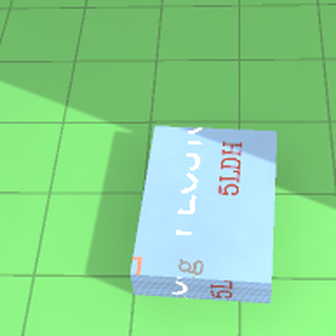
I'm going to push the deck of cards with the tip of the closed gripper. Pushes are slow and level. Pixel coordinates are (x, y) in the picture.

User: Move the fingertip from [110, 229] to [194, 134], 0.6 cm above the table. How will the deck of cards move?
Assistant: It slides, and turns clockwise by about 25° (seen from above).
